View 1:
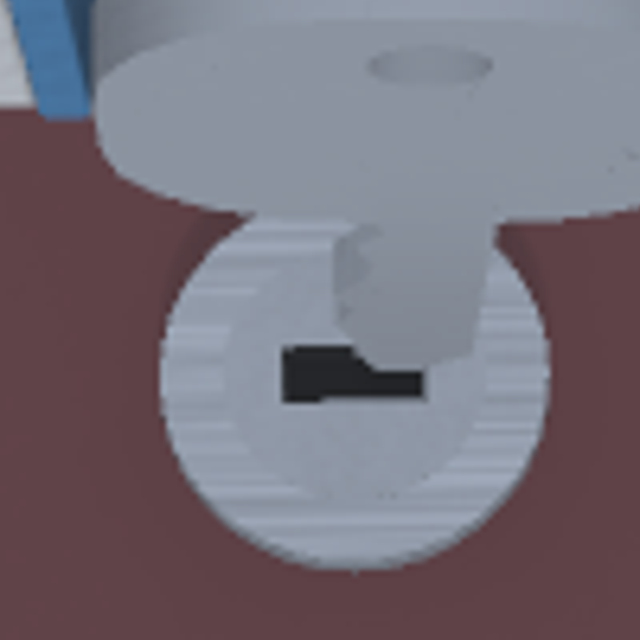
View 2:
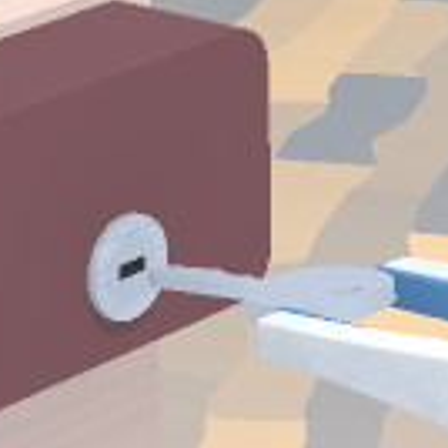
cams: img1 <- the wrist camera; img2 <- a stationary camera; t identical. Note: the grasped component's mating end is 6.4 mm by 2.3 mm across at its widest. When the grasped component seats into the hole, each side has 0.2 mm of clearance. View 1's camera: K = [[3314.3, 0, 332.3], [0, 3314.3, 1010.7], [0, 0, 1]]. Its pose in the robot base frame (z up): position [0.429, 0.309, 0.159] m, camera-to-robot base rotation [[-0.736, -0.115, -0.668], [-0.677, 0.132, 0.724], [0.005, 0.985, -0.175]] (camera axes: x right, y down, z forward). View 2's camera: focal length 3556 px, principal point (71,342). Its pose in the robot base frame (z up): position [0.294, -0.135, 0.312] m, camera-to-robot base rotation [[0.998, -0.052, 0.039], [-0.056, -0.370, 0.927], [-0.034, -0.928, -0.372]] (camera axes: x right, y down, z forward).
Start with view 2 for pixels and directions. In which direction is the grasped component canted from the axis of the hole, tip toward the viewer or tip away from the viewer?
away

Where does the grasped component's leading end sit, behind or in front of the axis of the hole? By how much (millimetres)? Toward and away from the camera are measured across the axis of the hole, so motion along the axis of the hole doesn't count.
in front, 2.4 mm

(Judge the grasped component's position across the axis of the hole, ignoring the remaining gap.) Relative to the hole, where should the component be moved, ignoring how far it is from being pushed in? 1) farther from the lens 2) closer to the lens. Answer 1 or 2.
1

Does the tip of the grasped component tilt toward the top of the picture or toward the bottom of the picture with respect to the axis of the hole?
down

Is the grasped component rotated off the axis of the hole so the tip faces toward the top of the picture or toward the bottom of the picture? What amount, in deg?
down, 6 degrees
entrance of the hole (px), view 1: (354,373)
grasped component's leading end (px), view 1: (398,344)
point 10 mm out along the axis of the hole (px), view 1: (349,290)
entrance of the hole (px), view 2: (131,268)
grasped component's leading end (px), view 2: (153,273)
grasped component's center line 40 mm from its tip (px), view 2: (337,299)
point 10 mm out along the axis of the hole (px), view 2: (177,281)
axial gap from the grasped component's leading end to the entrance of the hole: 6.6 mm
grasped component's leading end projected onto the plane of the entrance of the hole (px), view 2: (123,264)
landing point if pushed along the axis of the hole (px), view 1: (399,397)

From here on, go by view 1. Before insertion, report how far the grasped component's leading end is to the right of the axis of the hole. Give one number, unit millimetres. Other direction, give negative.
+2.1

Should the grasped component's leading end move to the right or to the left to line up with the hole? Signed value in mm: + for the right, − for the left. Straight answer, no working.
-2.1
